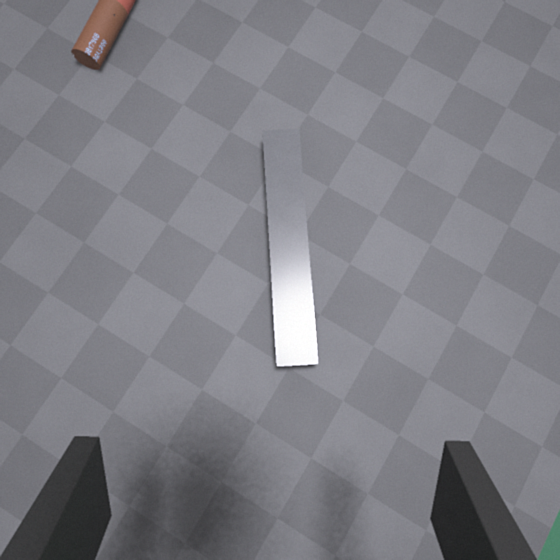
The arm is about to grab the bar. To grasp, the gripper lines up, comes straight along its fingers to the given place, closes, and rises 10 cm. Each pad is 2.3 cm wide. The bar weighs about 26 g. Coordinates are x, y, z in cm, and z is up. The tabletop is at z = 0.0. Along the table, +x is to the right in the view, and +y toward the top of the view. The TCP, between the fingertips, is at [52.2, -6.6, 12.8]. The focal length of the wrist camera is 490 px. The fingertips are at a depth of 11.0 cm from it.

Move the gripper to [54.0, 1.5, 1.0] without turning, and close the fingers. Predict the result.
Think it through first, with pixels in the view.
Open fingertips: [234, 260] and [384, 262]
Their height above the table: 1.0 cm
Way in: clear.
The fingers overlap it by 1.1 cm from their tips.
Width at the pads: 2.1 cm
Once gripped, the pads press on it about 10° from head-on.
Weight: about 26 g
Center of mass: [288, 244]
The pads can hold that.
Answer: It's held firmly, and lifts cleanly.
